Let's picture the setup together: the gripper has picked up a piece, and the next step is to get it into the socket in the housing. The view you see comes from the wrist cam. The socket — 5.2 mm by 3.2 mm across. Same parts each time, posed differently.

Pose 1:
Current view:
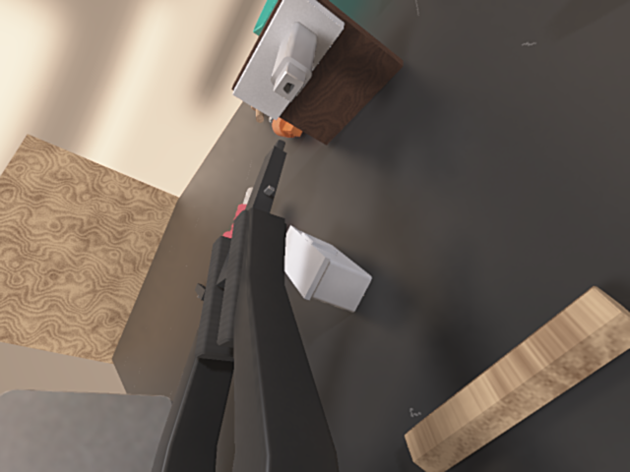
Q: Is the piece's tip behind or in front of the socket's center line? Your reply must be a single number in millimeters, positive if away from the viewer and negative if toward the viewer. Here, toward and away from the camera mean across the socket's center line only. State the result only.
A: 0

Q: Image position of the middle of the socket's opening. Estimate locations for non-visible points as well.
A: x=288, y=87

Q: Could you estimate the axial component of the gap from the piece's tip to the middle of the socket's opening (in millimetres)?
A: 29 mm

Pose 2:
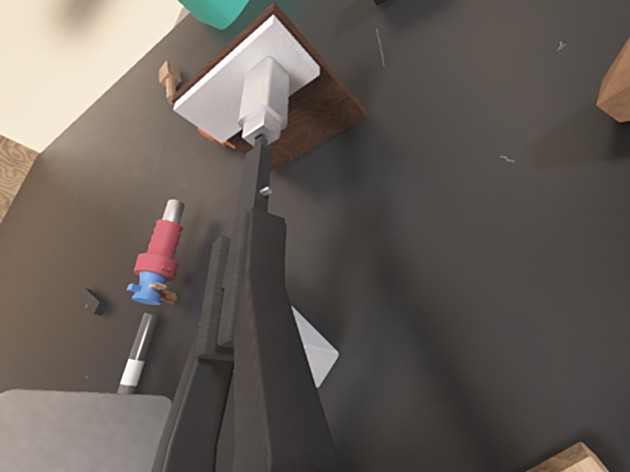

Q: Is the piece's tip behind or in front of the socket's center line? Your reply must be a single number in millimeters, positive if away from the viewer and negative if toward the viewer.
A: 0

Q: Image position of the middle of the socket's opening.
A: x=261, y=138

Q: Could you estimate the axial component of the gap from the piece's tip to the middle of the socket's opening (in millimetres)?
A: 1 mm

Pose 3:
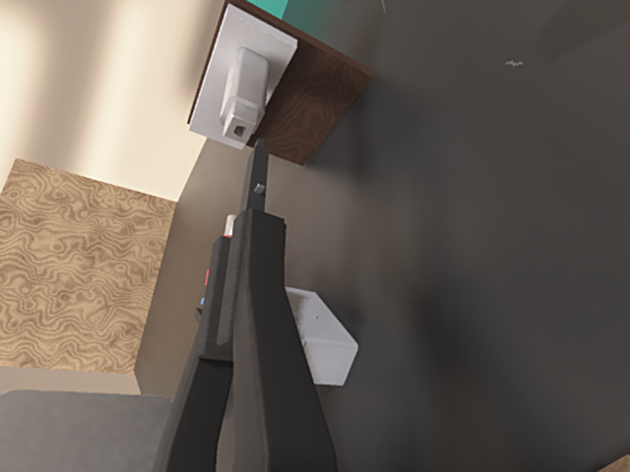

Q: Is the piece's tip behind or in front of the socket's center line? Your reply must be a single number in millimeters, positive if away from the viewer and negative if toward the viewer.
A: 3

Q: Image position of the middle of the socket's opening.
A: x=239, y=130

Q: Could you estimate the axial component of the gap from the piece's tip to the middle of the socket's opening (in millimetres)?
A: 0 mm
